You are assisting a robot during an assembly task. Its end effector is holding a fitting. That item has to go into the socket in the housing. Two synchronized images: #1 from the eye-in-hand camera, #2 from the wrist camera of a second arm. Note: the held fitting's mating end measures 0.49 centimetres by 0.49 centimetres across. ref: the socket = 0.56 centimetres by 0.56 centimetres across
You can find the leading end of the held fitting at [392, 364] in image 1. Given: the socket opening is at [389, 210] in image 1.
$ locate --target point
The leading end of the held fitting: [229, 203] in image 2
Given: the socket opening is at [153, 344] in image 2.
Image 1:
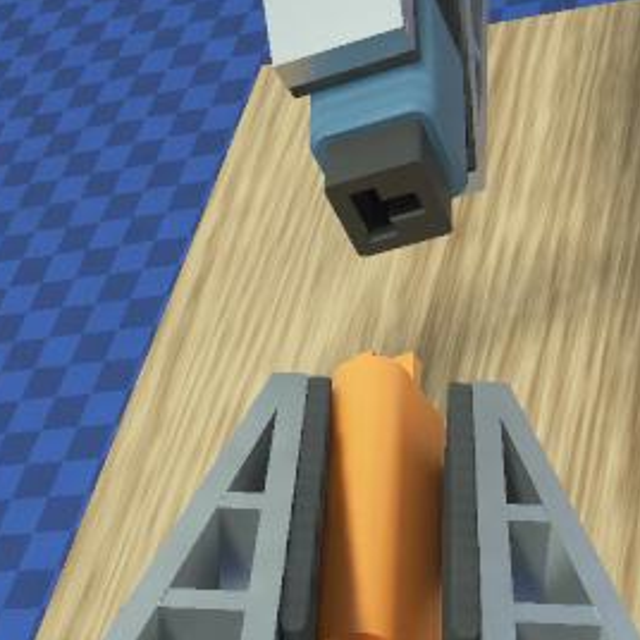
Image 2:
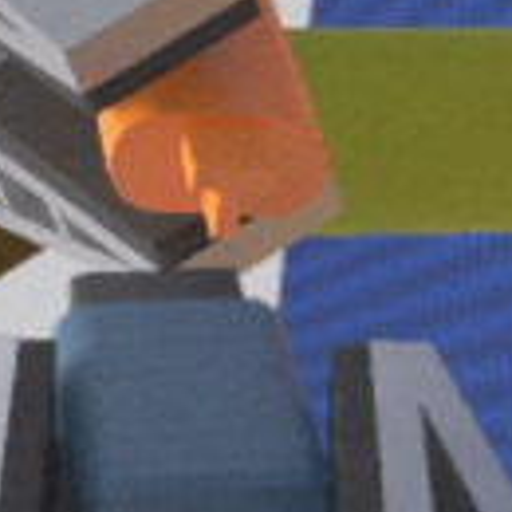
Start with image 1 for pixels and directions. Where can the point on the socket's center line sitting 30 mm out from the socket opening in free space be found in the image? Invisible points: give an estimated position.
[390, 472]

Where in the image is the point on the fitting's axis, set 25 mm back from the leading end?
[381, 602]

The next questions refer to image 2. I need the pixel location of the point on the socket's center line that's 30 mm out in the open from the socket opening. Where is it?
[100, 116]

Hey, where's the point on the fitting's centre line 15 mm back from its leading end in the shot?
[197, 89]

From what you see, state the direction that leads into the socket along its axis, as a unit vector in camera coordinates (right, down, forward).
[0.14, 0.51, -0.85]

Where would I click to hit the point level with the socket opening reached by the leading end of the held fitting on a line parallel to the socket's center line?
[261, 307]

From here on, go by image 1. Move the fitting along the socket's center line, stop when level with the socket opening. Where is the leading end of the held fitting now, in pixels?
[391, 261]

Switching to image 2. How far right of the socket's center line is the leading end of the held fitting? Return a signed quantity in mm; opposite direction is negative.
6.2

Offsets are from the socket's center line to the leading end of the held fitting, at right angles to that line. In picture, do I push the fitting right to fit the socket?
No

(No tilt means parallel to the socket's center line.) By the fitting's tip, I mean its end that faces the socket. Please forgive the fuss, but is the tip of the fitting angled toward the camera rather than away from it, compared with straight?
No

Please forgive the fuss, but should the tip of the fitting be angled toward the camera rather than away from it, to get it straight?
Yes

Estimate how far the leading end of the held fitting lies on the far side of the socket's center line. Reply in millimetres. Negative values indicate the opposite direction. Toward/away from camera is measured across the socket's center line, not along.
-0.5

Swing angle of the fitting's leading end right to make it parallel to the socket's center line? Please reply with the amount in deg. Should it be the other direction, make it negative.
1

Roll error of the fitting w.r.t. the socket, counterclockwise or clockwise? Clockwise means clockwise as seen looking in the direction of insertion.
counterclockwise

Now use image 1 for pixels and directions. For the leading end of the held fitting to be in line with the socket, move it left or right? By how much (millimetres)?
left, 0.2 mm

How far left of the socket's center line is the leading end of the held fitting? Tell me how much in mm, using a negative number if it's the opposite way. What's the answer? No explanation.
-0.2
